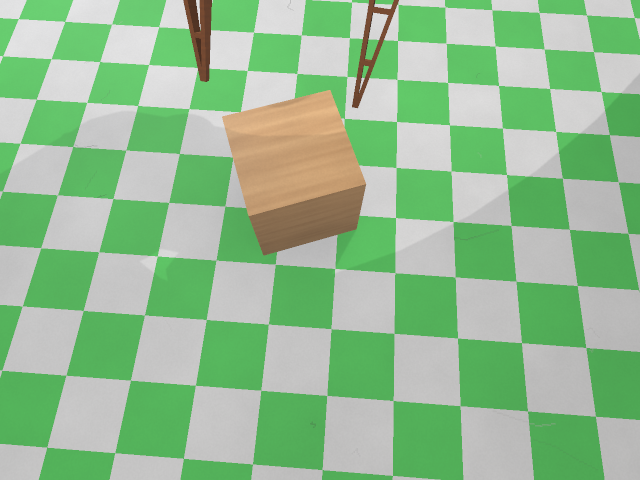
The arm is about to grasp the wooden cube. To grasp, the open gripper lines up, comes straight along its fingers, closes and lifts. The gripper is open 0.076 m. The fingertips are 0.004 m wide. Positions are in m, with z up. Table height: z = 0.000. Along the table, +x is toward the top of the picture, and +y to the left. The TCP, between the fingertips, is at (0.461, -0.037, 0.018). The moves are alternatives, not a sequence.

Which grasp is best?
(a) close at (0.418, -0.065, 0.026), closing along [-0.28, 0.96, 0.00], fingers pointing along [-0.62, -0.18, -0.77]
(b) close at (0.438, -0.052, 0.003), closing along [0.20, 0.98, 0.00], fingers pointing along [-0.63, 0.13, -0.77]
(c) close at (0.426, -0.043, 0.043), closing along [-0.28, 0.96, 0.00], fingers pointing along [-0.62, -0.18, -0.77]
(c)

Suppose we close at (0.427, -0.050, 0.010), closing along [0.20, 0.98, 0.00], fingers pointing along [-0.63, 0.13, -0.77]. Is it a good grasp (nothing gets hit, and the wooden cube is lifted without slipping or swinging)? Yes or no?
No

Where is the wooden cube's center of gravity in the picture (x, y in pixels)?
(294, 177)

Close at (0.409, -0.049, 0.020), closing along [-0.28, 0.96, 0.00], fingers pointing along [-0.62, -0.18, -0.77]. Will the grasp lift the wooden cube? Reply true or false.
true

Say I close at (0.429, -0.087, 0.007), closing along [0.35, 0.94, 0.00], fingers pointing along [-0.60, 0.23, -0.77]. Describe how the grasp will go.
A finger catches its edge, and pushes it aside.

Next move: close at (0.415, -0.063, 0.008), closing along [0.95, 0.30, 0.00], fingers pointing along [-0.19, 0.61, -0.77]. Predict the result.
It's held firmly, and lifts cleanly.

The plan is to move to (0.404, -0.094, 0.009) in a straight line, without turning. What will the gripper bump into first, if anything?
The wooden cube

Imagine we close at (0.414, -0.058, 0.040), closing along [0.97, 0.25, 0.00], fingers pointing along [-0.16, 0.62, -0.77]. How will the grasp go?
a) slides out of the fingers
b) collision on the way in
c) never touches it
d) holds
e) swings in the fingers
d

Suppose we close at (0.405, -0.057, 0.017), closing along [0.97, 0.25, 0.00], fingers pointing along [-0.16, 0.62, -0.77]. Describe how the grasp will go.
It's held firmly, and lifts cleanly.

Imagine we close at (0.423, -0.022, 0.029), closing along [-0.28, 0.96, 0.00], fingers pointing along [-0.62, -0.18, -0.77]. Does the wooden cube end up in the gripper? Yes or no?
No

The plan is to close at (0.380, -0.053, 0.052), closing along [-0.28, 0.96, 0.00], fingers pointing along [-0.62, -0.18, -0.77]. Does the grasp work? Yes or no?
No

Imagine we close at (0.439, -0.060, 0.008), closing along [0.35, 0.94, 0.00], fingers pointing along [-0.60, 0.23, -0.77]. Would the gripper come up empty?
Yes.

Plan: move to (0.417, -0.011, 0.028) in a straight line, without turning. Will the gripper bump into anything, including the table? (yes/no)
yes

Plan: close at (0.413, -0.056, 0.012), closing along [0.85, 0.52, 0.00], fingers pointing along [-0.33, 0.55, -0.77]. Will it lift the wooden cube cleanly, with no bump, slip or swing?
Yes.
